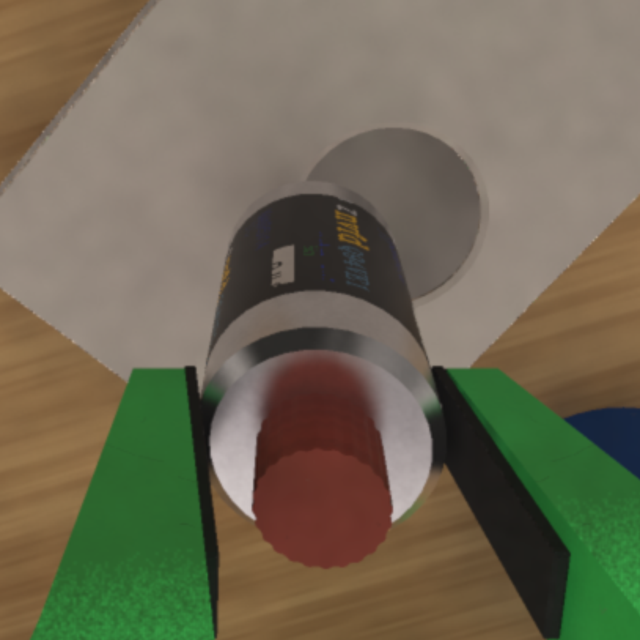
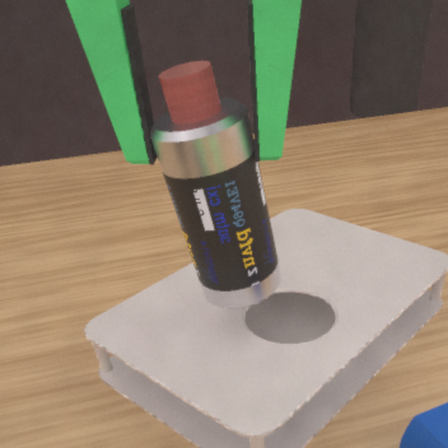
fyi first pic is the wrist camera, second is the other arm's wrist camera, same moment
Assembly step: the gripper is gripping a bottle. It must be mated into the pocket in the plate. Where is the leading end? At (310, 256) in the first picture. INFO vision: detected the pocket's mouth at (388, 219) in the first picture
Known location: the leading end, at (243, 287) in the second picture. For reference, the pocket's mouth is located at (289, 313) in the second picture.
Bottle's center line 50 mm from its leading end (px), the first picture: (316, 392)
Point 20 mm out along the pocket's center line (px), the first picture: (416, 253)
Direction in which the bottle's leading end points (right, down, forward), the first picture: [0.15, -0.28, 0.95]
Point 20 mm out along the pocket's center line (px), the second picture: (289, 271)
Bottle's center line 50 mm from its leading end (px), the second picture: (208, 159)
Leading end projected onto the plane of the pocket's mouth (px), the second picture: (245, 318)
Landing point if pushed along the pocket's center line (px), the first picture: (298, 232)

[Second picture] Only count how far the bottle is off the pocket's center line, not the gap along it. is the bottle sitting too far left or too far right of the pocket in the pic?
too far left

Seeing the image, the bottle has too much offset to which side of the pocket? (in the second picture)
The left

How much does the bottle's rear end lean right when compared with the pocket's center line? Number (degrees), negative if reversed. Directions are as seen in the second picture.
-9

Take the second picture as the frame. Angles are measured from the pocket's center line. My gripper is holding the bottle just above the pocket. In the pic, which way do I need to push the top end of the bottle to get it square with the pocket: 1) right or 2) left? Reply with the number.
1

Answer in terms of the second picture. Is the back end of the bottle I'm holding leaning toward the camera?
Yes.

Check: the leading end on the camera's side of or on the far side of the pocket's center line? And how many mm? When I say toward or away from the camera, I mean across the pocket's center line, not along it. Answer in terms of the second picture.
Camera's side, 2 mm

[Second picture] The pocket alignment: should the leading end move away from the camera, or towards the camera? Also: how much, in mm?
Away, 2 mm

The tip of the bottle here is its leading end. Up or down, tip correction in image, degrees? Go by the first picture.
Down 2°

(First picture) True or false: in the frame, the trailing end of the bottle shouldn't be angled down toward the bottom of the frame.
True
